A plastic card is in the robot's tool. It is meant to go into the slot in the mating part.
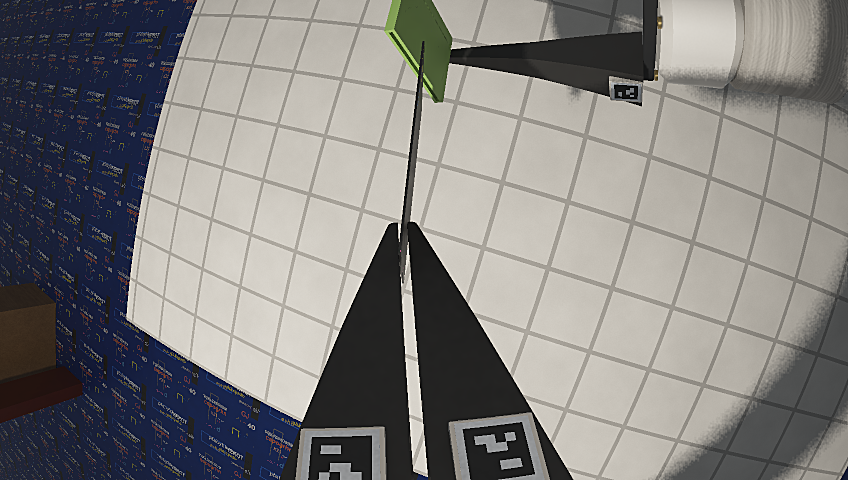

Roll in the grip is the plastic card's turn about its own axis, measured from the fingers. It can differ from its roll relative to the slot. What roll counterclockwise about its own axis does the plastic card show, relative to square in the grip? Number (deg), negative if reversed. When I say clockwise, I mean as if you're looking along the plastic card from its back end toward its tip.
0
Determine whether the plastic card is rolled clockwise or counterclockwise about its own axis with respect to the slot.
clockwise
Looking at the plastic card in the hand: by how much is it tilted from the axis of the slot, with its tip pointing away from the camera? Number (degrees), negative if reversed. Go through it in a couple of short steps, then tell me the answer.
If it were straight, the plastic card would be seen about 56° from end-on
It's seen about 54° from end-on
Its back end leans 56 - 54 = 2° toward the camera, so its tip points away from the camera
Answer: 2
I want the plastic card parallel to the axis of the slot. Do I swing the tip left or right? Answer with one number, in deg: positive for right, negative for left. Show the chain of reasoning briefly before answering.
Tip at [422, 79]
50 mm back along its center line: [410, 182]
If it were straight, that would be at [404, 182]
The difference has a component of 6.5 px right
At about 2.52 px/mm, that's 6.5 / 2.52 = 2.6 mm
Its back end leans asin(2.6 / 50) = 3° that way, so its tip points left
Answer: 3
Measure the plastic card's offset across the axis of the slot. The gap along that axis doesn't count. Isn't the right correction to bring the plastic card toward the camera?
No
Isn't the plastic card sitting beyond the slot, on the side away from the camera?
No
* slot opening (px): [416, 69]
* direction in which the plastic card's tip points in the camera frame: [0.09, -0.96, 0.27]
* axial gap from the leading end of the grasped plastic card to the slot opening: 8.1 mm
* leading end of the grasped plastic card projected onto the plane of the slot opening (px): [424, 65]
